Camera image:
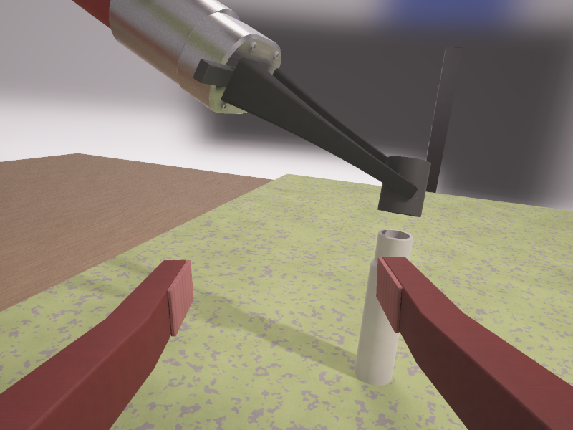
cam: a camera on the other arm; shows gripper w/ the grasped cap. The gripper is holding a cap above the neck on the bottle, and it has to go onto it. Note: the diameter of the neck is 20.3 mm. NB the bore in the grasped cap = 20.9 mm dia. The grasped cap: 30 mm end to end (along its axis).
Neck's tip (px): (395, 234)
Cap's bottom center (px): (398, 213)
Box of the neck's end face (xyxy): [379, 229, 412, 239]
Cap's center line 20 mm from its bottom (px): (405, 178)
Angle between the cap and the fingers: 65°
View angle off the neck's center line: 74°
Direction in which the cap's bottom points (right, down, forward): [-0.18, 0.98, 0.03]
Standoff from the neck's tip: 14.3 mm
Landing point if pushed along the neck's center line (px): (394, 237)
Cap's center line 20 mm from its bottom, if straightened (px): (404, 178)
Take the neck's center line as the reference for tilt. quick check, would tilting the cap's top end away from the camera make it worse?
yes
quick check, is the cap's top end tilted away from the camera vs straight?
yes
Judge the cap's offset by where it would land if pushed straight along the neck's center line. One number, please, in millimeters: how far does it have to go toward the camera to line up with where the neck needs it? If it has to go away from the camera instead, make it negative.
-6.6 mm
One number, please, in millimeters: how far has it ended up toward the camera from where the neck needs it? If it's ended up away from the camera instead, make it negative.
+6.6 mm
